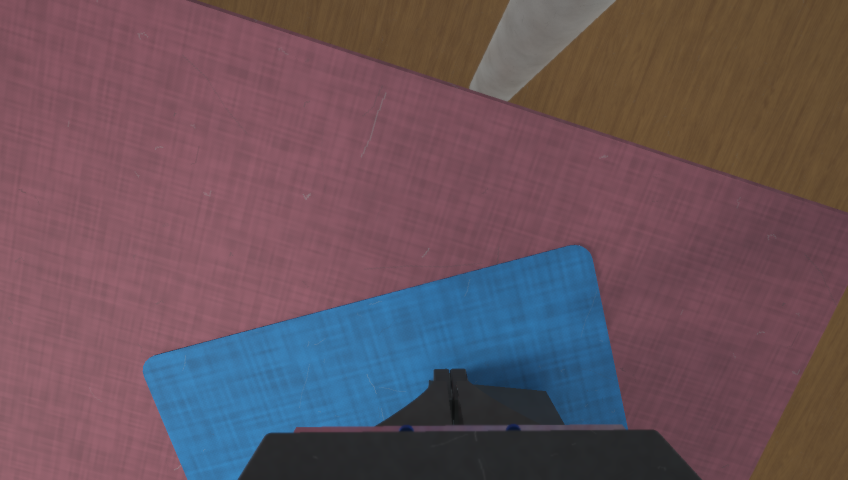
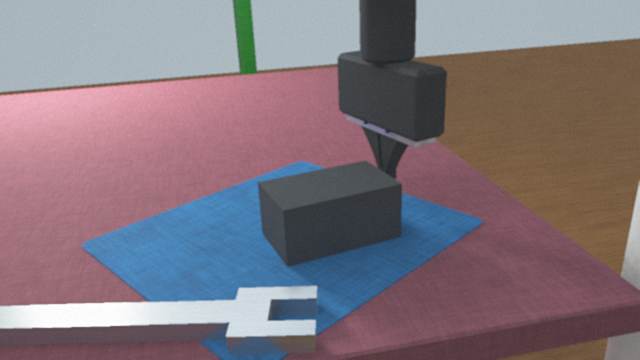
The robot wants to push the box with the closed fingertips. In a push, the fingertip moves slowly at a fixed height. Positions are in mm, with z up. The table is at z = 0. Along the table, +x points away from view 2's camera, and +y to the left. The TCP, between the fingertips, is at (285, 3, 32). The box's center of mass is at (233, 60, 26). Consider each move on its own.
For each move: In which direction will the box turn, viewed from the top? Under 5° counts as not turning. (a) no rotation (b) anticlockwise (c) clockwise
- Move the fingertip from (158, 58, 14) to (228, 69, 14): c
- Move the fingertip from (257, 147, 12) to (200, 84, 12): b
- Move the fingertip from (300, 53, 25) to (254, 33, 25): c
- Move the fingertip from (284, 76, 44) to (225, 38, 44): c
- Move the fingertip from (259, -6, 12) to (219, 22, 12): c
